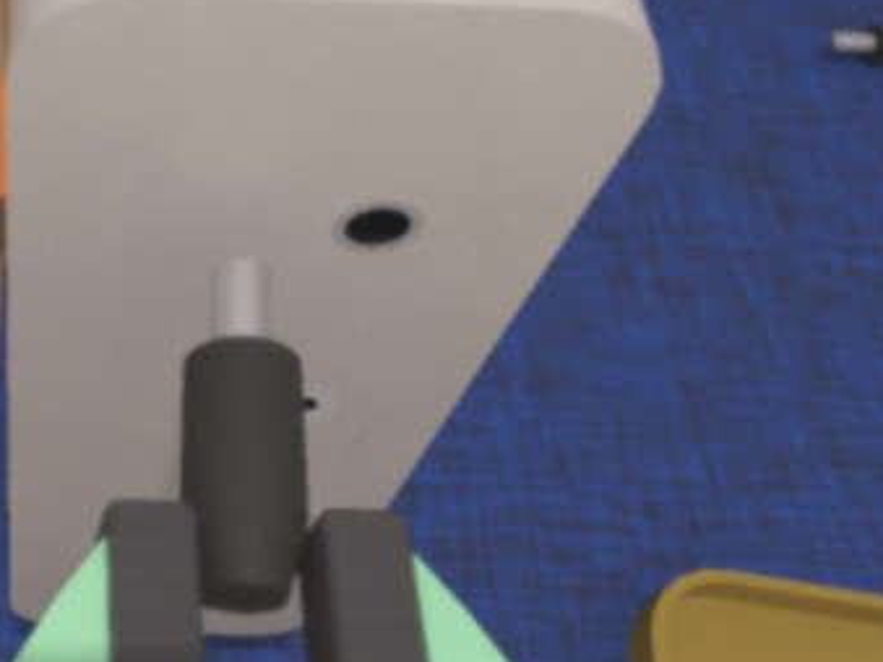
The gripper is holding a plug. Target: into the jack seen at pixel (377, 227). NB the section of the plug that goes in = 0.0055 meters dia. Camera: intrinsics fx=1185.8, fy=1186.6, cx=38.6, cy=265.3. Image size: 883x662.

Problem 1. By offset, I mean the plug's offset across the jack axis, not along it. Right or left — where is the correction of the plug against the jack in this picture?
Right
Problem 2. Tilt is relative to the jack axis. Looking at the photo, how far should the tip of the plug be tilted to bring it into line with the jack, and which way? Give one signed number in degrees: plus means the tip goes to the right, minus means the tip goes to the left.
-2°
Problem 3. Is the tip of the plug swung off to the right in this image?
Yes.
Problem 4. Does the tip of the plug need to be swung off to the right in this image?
No.
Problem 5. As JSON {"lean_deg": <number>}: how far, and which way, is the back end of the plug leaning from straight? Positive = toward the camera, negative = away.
{"lean_deg": 2}
